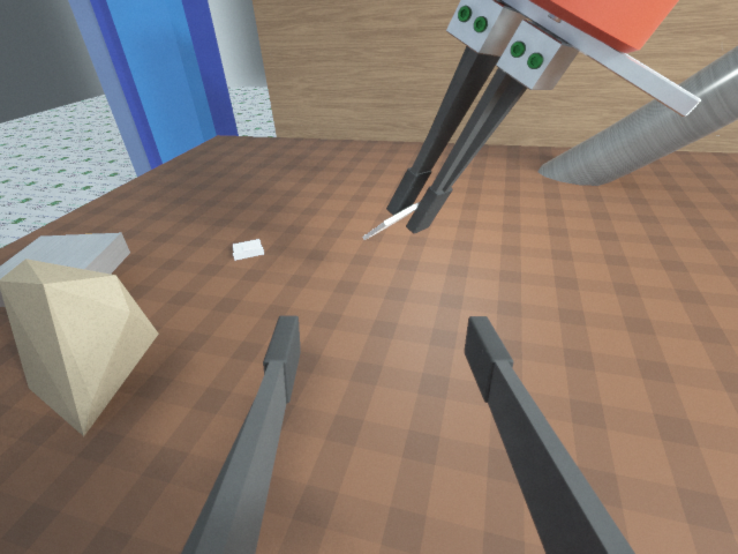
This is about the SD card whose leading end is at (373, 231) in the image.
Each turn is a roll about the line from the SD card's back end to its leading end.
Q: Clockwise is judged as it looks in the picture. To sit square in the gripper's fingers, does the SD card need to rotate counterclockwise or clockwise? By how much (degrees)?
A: counterclockwise, 24°
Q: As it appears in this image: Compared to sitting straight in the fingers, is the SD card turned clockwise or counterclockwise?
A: clockwise
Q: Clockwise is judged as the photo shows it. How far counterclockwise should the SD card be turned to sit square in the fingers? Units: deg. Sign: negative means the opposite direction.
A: 24
